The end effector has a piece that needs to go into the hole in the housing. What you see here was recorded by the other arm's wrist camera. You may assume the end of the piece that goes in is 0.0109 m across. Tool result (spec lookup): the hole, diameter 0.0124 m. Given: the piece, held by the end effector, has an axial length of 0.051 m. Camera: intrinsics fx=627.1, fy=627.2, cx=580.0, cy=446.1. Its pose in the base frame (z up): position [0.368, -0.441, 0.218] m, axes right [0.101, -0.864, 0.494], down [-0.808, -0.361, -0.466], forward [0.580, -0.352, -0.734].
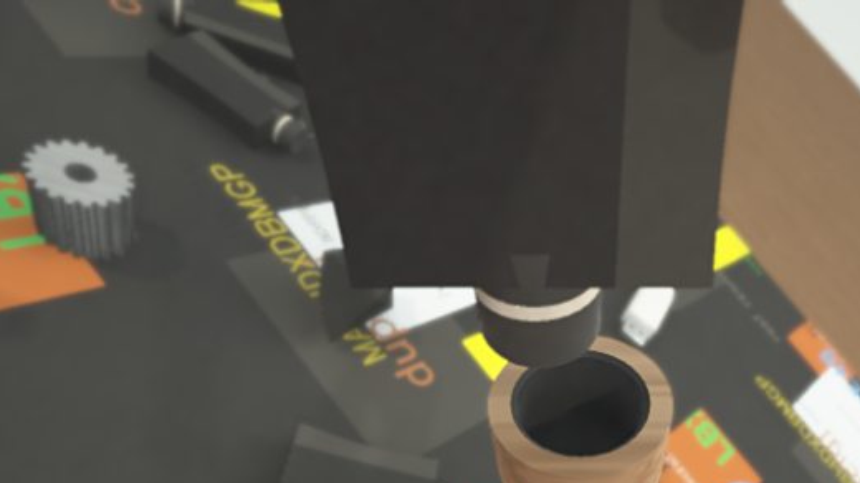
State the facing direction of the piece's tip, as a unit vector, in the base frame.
[0.00, -0.50, -0.87]
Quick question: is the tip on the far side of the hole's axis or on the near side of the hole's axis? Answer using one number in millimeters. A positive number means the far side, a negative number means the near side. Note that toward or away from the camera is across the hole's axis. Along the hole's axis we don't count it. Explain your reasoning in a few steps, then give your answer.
Tip at (540,326), hole at (580,400)
Gap along the axis ≈ 6.4 mm
Pushed straight in, it lands at (544,373)
Its miss has a component of 27.6 px to the far side
Scale that way ≈ 7.76 px/mm
Offset = 27.6 / 7.76 = 3.6 mm
Answer: +3.6
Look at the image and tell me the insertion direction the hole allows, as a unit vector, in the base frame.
[0.00, -0.50, -0.87]
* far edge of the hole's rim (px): (577,353)
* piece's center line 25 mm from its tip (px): (519,10)
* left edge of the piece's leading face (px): (484,328)
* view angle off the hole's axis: 40°
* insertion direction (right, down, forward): [0.00, 0.58, 0.81]
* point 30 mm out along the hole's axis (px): (580,61)
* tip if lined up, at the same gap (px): (580,353)
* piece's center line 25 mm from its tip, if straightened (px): (519,10)
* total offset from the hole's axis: 5.0 mm
